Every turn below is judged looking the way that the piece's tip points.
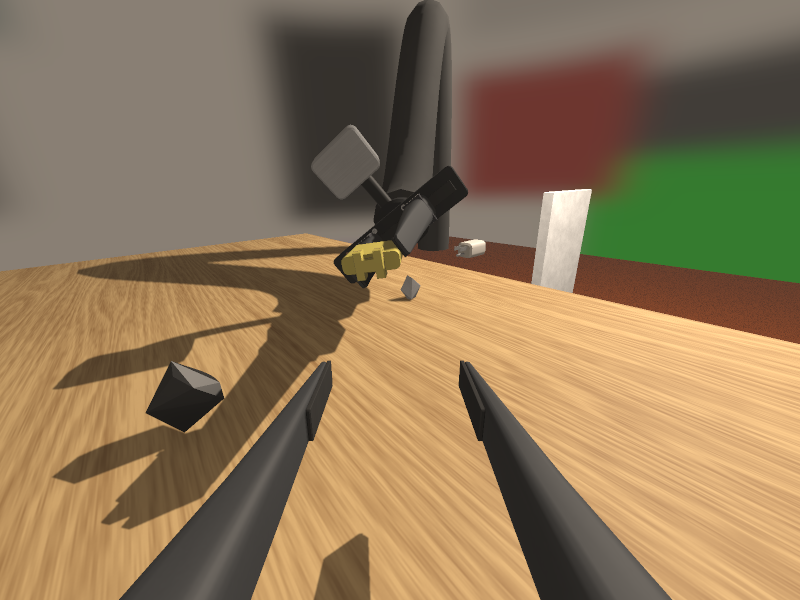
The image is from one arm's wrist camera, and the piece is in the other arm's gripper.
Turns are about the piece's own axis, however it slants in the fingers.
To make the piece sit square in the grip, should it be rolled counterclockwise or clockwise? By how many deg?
clockwise, 30°
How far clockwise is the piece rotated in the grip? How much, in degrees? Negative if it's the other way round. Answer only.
-30
